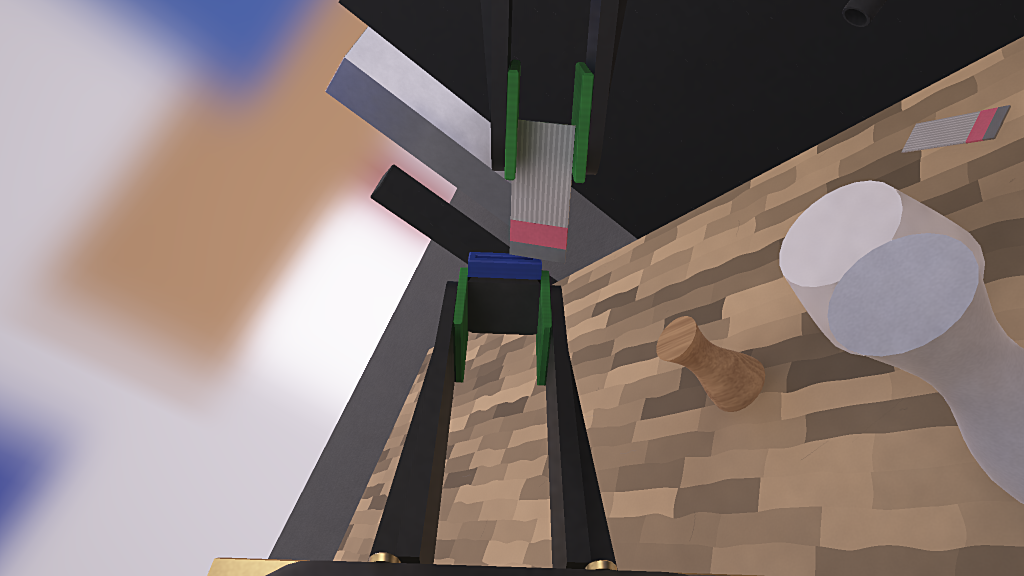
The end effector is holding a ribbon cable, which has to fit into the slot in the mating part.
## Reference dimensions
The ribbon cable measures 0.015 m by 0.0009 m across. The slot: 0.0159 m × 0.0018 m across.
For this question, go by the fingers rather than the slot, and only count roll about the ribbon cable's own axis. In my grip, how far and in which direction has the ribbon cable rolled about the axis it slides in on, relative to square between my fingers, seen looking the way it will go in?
15° clockwise
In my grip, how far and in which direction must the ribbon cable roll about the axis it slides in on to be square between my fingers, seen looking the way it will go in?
15° counterclockwise
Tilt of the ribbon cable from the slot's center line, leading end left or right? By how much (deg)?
1° right
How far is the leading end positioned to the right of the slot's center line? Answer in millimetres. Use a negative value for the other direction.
9
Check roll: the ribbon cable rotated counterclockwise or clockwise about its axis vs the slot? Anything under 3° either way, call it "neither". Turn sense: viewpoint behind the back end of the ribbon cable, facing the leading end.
Clockwise
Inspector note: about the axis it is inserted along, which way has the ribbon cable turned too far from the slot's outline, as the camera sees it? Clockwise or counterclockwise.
clockwise
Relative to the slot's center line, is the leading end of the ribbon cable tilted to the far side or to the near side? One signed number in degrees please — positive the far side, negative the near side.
3
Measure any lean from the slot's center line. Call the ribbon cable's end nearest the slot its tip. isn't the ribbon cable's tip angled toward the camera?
no
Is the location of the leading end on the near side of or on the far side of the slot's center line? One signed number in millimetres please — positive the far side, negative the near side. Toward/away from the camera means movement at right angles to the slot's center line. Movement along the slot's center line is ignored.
-7
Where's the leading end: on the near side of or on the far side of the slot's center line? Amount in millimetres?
7 mm to the near side
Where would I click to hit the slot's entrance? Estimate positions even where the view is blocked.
x=505, y=257
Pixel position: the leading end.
x=537, y=258
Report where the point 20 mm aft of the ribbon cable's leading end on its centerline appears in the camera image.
x=540, y=186
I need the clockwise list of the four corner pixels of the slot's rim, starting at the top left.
x=476, y=254, x=533, y=256, x=533, y=259, x=476, y=257
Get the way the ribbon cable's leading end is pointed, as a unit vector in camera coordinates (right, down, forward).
[-0.02, 0.86, 0.51]
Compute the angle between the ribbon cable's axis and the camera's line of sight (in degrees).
62
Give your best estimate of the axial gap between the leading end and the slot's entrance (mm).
4
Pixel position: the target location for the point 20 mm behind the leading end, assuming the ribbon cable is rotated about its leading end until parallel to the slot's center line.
x=542, y=184
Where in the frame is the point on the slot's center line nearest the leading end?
x=505, y=245
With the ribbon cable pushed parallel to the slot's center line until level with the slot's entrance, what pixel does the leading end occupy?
x=536, y=270
